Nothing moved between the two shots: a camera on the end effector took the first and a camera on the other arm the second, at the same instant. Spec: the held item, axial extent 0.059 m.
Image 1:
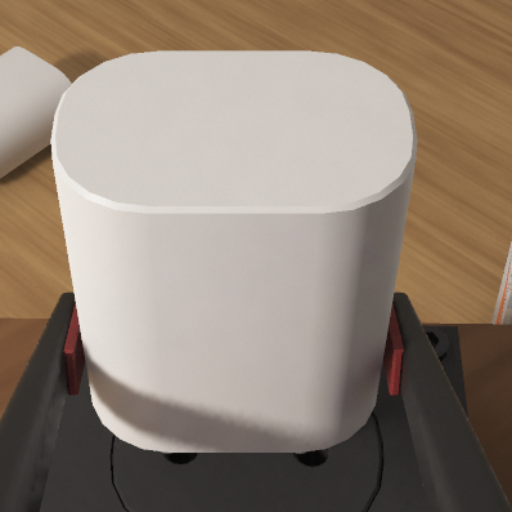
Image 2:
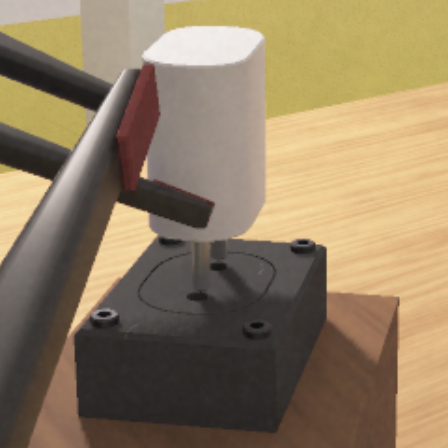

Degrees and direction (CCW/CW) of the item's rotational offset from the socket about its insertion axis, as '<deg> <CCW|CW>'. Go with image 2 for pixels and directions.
2 CCW
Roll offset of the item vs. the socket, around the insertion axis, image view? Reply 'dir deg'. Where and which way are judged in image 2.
ccw 2
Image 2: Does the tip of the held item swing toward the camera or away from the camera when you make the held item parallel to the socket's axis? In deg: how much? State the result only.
1° toward
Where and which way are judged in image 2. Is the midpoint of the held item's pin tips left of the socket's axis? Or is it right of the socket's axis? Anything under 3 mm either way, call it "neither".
neither
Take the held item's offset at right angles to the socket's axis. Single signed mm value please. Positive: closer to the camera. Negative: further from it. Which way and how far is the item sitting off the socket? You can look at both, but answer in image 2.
-2
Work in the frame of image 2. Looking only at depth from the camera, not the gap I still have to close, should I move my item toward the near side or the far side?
Toward the near side.
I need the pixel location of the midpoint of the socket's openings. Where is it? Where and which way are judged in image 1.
(246, 449)
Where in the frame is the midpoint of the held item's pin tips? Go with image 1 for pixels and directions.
(234, 442)
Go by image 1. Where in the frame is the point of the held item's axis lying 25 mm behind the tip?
(234, 333)
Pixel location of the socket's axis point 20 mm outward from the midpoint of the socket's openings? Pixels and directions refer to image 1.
(245, 366)
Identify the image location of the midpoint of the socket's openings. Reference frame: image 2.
(208, 281)
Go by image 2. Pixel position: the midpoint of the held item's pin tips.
(210, 272)
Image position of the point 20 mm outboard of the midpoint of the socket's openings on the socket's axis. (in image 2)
(206, 206)
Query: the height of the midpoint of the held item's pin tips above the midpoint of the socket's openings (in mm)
2
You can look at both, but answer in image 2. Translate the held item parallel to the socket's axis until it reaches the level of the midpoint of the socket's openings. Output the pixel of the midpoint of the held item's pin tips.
(210, 278)
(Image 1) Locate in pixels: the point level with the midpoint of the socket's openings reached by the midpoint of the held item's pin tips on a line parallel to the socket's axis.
(234, 448)
